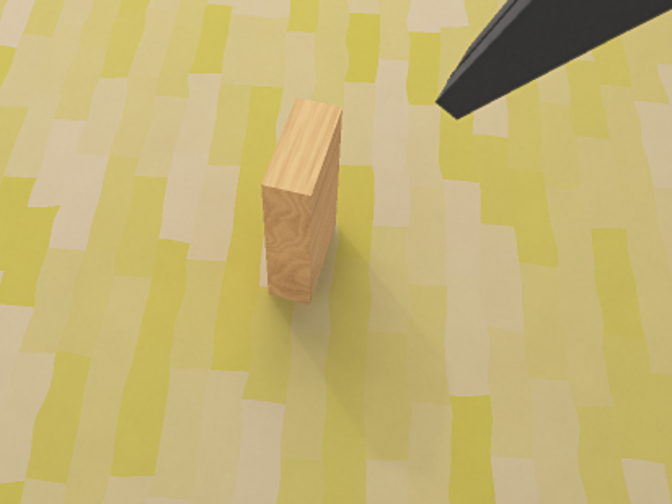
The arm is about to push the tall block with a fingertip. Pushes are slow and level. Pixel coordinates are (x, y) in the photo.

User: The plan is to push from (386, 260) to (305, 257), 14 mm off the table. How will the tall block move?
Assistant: It slides, and turns clockwise by about 20° (seen from above).

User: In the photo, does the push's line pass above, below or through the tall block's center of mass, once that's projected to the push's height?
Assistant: Below it

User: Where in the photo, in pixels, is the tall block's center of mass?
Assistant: (303, 206)

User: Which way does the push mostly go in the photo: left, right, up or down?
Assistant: left
